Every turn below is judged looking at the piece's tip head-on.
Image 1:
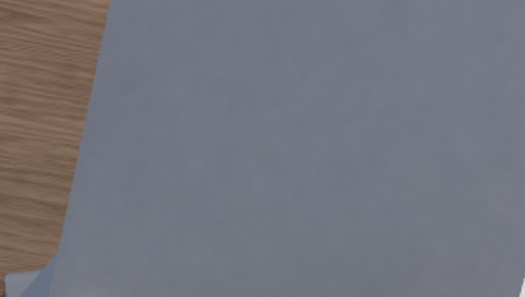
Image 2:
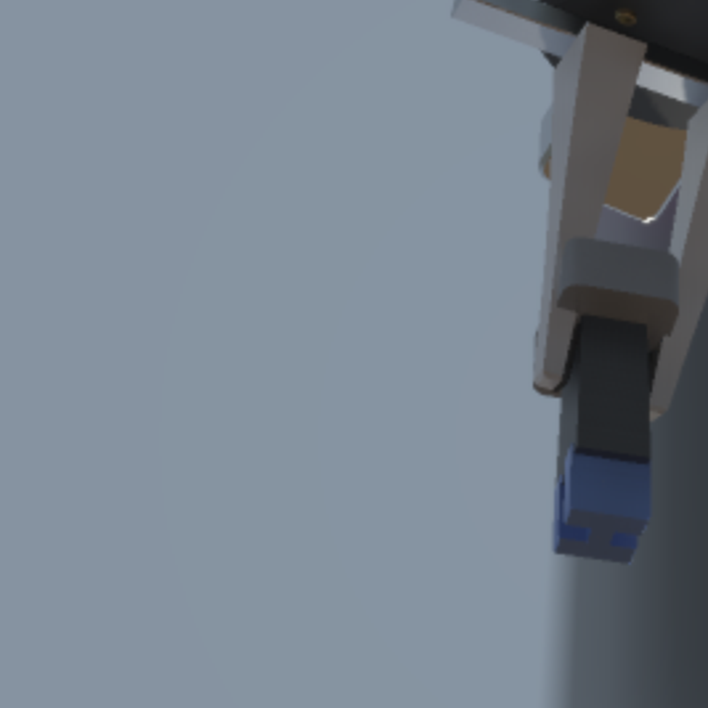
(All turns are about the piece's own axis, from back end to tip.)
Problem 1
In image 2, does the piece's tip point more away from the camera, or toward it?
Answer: toward

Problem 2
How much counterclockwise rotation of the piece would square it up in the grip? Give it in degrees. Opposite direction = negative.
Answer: -9
